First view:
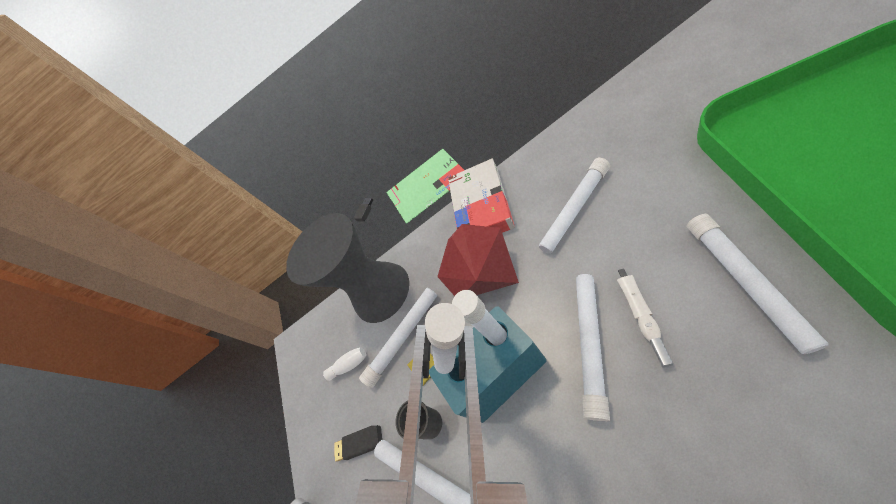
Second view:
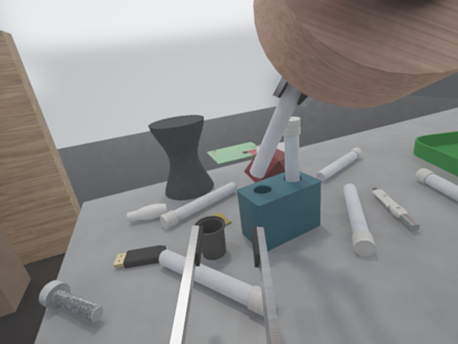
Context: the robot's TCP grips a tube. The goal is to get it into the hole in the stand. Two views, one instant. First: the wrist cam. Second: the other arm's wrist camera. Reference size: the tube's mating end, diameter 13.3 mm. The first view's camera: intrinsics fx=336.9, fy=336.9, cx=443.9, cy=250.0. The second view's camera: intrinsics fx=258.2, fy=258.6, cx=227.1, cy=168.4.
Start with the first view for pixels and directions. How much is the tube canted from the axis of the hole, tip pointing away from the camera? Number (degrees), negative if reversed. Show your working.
Tip at (444, 363)
50 mm back along its center line: (444, 349)
If it were straight, that would be at (406, 342)
The difference has a component of 31.6 px towards the camera
At about 1.52 px/mm, that's 31.6 / 1.52 = 20.8 mm
Its rear end leans asin(20.8 / 50) = 25° that way, so its tip points away from the camera
Answer: 25
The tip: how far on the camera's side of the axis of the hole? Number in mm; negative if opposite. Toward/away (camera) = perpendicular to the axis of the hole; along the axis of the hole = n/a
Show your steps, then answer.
The first view: tip at (444, 363), hole at (458, 368)
The second view: tip at (256, 174), hole at (262, 189)
Let g be the gap along the axis, d the offset away from the first view's camera, and s the offset downward in the first view
s ≈ 2.1 mm
In the first view it looks 10.0 mm out along the axis: 0.45 g + 0.9 d - 0.01 s = 10.0
In the second view it looks 13.8 mm out along the axis: 0.89 g + 0.27 d - 0.37 s = 13.8
Solving: g = 15.3 mm, d = 3.5 mm
Answer: -3.5
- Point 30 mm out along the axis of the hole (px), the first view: (440, 357)
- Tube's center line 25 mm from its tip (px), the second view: (266, 150)
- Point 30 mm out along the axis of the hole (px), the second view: (259, 158)
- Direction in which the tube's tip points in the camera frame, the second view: [-0.29, 0.80, 0.52]
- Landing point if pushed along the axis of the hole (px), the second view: (257, 189)
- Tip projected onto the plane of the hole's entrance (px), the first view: (453, 369)
